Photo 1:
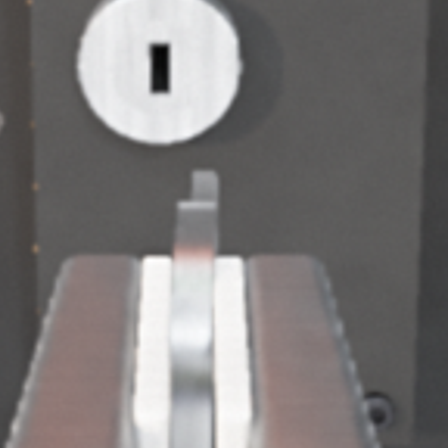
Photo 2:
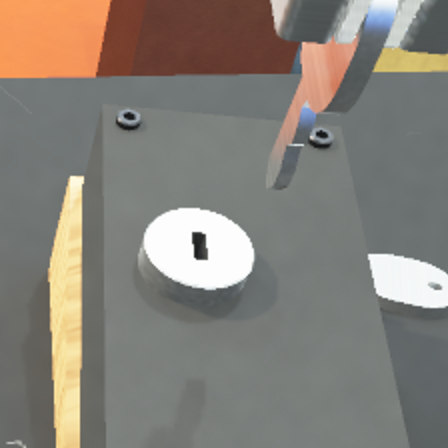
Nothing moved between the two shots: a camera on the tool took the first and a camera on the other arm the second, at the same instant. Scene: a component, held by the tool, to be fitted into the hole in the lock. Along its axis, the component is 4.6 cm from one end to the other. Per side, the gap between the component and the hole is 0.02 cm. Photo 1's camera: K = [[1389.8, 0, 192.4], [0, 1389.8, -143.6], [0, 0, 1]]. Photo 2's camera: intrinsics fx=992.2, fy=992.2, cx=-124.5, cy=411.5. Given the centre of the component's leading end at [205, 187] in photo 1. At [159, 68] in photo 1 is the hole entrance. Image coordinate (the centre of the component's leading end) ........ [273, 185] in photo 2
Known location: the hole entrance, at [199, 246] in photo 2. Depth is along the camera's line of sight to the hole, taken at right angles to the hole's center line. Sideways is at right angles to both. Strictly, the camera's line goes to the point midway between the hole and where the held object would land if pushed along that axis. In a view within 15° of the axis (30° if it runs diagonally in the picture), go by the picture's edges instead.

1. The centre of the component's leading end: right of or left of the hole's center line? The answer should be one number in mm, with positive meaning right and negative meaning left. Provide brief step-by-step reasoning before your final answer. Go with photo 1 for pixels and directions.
Tip at [205, 187], hole at [159, 68]
Gap along the axis ≈ 22.0 mm
Pushed straight in, it lands at [203, 113]
Its miss has a component of 45.0 px right
Scale that way ≈ 7.7 px/mm
Offset = 45.0 / 7.7 = 5.8 mm
Answer: +5.8

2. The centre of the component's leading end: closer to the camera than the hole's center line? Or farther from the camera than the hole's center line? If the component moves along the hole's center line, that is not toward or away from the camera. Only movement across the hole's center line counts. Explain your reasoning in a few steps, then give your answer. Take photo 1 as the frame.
Photo 1: tip at [205, 187], hole at [159, 68]
Photo 2: tip at [273, 185], hole at [199, 246]
Let g be the gap along the axis, d the offset away from photo 1's camera, and s the offset to the right in photo 1
s ≈ 5.8 mm
In photo 1 it looks 13.1 mm out along the axis: 0.35 g + 0.94 d - 0.04 s = 13.1
In photo 2 it looks 13.4 mm out along the axis: 0.73 g - 0.65 d + 0.21 s = 13.4
Solving: g = 22.0 mm, d = 6.0 mm
Answer: farther

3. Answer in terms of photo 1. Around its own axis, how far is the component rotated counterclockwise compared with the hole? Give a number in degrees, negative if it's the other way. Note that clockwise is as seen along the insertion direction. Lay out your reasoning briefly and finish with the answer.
Across its tip, its midline runs from [194, 187] to [215, 187]
Matched to the hole, that would run from [194, 187] to [215, 187]
So it's rolled about 0°
Answer: 0

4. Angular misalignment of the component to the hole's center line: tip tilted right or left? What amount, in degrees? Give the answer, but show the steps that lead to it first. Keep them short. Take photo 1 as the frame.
Tip at [205, 187]
30 mm back along its center line: [196, 334]
If it were straight, that would be at [207, 327]
The difference has a component of 11.1 px left
At about 10.67 px/mm, that's 11.1 / 10.67 = 1.0 mm
Its back end leans asin(1.0 / 30) = 2° that way, so its tip points right
Answer: 2 degrees right

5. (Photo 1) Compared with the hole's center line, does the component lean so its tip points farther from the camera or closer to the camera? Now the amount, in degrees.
1 degree closer

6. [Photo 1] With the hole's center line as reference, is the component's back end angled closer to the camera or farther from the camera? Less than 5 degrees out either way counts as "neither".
neither
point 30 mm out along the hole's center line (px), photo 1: [153, 166]
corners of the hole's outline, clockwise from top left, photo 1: [148, 41], [170, 41], [170, 95], [148, 95]
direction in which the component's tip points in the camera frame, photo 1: [0.04, -0.23, 0.97]
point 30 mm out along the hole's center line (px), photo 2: [251, 120]
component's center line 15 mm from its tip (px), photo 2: [303, 114]
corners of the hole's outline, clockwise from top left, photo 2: [191, 231], [206, 233], [208, 260], [193, 259]
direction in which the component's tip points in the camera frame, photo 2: [0.02, 0.55, 0.84]
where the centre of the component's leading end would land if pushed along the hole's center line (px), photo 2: [232, 272]

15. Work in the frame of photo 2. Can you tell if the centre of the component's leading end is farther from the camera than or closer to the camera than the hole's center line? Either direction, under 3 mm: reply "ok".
closer

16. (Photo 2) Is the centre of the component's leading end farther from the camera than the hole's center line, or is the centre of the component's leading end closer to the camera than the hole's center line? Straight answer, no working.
closer
